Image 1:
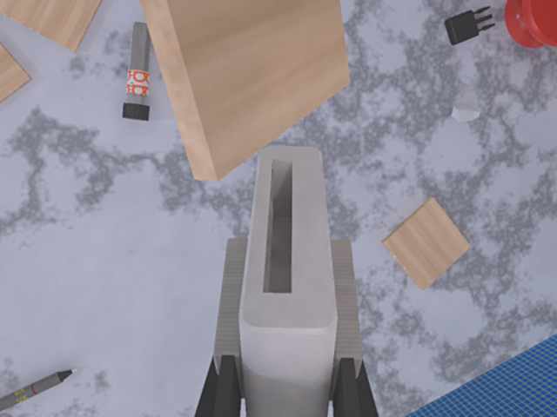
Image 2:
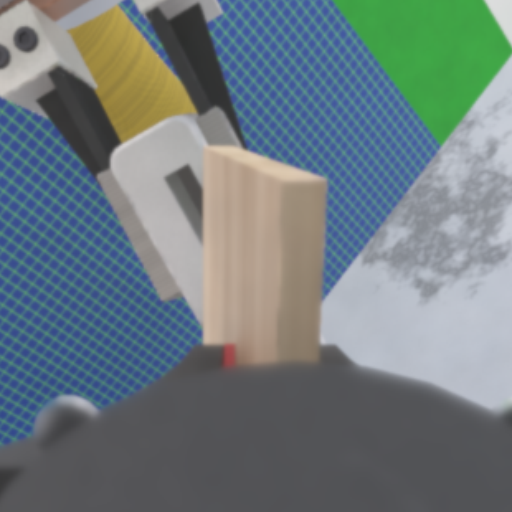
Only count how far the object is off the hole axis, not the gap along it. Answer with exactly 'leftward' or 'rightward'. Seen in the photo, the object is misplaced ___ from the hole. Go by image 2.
leftward
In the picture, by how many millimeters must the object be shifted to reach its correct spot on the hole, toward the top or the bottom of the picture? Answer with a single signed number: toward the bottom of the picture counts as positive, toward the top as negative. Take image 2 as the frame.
+3.7 mm
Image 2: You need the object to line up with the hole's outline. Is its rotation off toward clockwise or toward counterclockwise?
It's off toward clockwise.
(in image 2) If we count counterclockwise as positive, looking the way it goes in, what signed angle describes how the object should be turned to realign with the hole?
29.3°
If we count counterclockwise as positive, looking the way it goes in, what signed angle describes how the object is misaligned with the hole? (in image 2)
-29.3°
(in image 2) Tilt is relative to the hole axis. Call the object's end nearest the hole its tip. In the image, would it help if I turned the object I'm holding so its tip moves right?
Yes
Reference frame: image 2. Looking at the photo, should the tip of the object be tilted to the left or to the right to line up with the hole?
To the right.
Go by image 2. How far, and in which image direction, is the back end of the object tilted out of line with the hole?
13.4° to the right
